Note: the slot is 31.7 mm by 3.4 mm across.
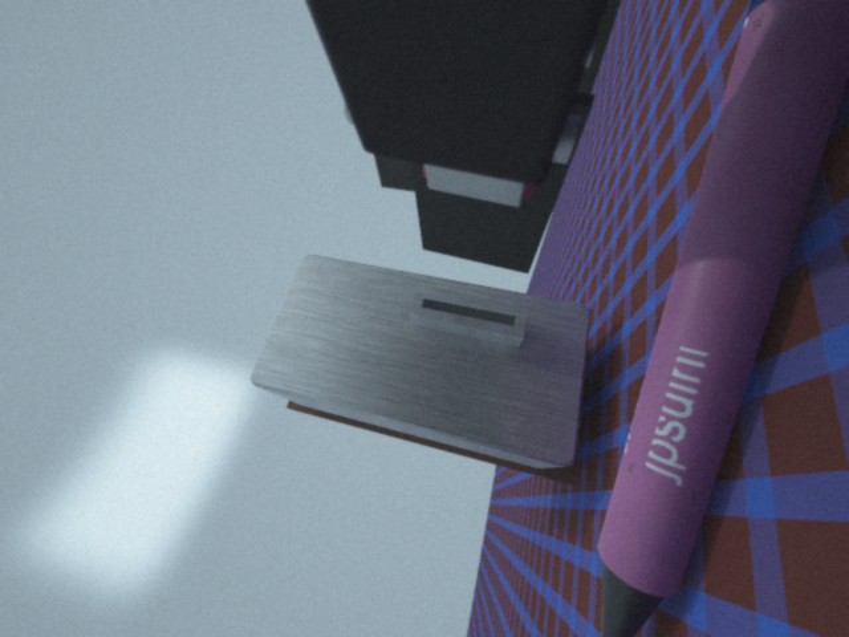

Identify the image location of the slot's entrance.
[467, 311]
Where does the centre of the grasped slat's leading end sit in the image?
[475, 258]
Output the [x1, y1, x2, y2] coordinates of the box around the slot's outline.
[421, 298, 516, 325]
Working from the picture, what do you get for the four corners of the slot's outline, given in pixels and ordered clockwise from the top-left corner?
[423, 298], [516, 316], [514, 325], [421, 307]
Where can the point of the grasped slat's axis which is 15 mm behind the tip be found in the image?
[478, 226]
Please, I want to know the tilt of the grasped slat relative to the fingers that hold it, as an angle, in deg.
0.6
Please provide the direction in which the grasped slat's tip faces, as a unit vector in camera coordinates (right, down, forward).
[0.07, 0.38, 0.92]
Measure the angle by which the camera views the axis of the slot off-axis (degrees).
23.5
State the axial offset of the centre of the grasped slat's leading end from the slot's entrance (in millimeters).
22.5
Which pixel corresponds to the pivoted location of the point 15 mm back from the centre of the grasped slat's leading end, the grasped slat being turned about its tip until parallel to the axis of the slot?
[477, 226]
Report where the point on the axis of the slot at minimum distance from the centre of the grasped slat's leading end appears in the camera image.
[468, 279]
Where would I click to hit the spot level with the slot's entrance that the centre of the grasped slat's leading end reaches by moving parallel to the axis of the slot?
[473, 293]
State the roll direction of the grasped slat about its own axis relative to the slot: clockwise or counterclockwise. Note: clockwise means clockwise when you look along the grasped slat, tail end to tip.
clockwise
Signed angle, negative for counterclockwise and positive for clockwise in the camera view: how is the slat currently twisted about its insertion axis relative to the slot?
2.9°
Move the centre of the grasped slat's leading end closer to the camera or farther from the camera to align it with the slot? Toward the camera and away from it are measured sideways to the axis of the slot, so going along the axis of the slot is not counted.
closer
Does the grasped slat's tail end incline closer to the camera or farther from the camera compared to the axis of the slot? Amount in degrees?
0.1 degrees closer
